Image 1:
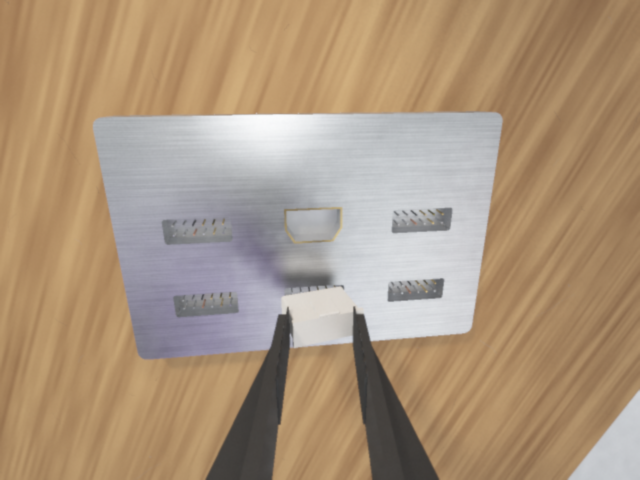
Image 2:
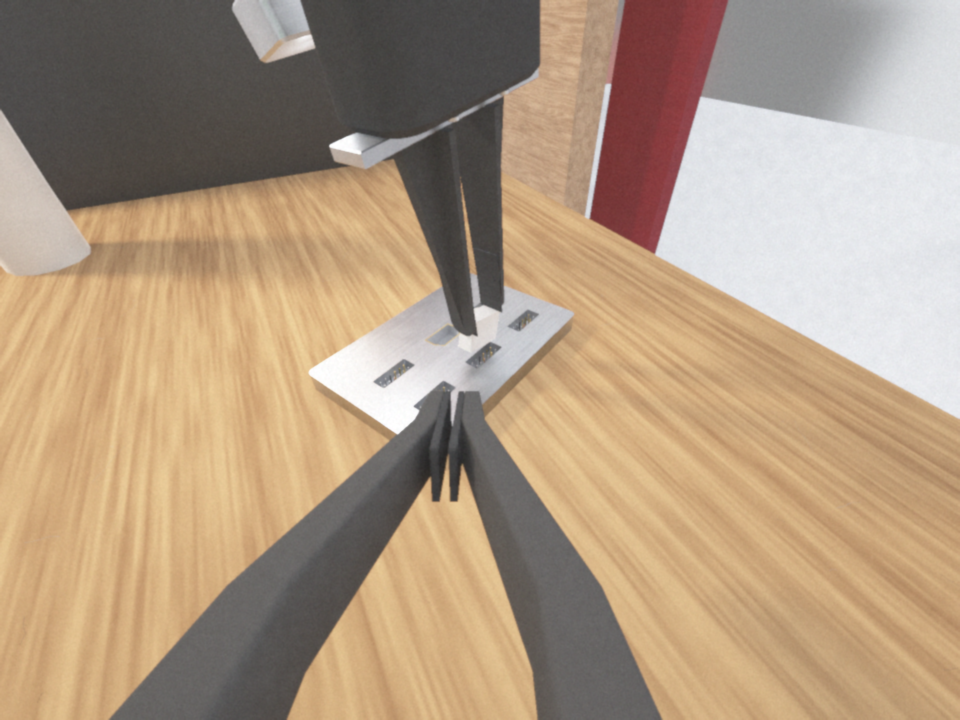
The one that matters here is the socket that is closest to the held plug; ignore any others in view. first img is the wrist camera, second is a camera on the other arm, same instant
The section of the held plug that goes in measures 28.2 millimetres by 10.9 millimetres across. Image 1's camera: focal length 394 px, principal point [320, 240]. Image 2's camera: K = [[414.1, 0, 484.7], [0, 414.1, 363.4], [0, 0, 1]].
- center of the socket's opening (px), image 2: [483, 354]
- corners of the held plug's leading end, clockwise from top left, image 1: [281, 296], [341, 286], [341, 306], [282, 317]
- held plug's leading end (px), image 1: [312, 301]
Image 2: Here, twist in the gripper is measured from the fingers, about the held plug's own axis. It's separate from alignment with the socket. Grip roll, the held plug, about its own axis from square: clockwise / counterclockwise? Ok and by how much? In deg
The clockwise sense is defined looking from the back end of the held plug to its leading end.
0°
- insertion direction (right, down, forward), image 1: [-0.13, -0.35, 0.93]
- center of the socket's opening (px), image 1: [314, 297]
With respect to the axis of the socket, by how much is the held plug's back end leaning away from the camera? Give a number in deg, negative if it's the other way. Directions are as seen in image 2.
+9
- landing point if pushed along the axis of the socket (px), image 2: [477, 354]
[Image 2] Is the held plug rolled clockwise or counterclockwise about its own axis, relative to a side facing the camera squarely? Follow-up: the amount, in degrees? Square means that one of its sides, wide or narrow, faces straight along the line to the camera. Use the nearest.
clockwise, 34°
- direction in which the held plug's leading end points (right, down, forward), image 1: [-0.33, -0.34, 0.88]
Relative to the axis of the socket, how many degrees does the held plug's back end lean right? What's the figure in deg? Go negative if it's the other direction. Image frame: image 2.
+8
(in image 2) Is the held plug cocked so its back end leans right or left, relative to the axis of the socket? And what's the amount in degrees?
right, 8°
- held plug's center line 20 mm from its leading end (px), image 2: [481, 315]
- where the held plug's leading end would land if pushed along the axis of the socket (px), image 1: [309, 290]
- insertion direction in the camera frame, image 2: [0.01, 0.75, 0.66]
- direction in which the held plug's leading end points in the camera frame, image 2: [-0.12, 0.83, 0.54]
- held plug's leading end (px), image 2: [477, 342]
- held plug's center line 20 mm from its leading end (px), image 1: [327, 325]
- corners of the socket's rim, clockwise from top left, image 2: [464, 362], [489, 341], [502, 347], [477, 369]
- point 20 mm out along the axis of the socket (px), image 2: [483, 331]
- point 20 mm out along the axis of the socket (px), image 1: [320, 319]
